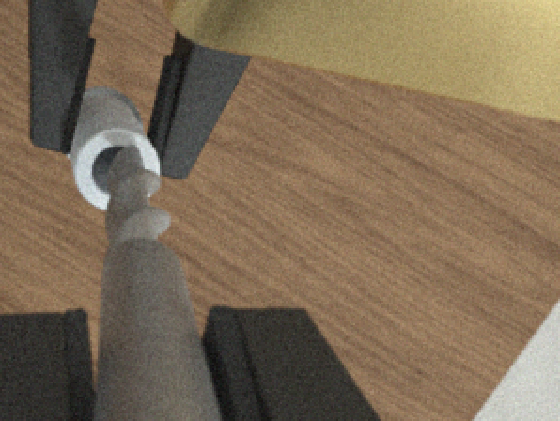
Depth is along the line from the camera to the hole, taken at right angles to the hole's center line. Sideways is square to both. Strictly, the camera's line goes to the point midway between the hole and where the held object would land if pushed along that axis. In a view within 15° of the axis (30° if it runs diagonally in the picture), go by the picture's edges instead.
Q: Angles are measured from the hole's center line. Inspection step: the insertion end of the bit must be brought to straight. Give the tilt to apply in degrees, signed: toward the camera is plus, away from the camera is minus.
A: 10.1°
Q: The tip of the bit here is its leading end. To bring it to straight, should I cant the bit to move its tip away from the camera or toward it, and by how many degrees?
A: Tip toward the camera, 10.1°
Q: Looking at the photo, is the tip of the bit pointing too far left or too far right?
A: It's pointing too far right.
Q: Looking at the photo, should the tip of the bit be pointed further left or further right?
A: It should be pointed further left.
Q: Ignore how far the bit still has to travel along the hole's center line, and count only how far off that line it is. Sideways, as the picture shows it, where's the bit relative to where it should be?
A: Too far right
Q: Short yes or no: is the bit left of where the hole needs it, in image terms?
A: No
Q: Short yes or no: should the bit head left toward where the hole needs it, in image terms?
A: Yes
